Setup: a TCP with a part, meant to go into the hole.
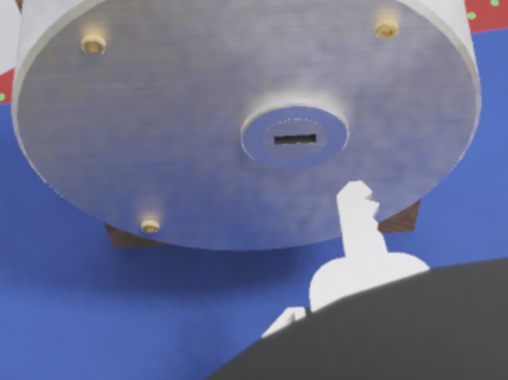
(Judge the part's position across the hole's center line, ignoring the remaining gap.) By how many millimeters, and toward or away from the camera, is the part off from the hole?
2.2 mm toward the camera.
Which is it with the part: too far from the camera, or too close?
Too close to the camera, 2.2 mm.
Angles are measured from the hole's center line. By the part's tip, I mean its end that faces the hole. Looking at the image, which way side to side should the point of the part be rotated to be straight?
Right
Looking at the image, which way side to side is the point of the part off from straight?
Left
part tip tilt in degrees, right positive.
-3
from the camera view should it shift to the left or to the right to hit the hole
to the left
